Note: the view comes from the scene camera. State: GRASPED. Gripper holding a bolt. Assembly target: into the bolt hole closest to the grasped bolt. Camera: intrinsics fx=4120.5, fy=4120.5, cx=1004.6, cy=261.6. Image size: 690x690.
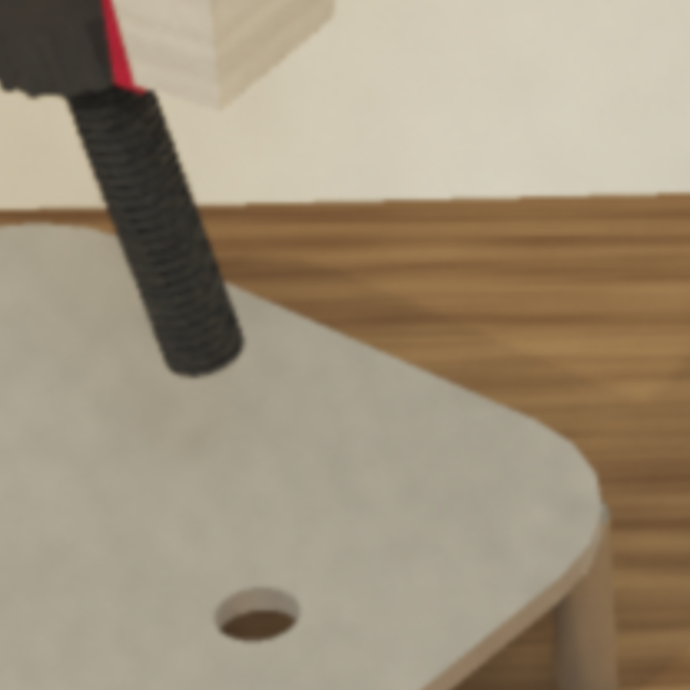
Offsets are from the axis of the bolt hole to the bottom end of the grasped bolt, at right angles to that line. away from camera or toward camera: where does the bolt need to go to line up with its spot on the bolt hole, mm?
toward camera, 1.0 mm
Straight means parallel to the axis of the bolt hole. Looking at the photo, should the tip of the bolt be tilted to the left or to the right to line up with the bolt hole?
To the left.
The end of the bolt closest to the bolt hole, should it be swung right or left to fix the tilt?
It should be swung left.
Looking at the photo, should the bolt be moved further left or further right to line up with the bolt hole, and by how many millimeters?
Further right, 1.5 mm
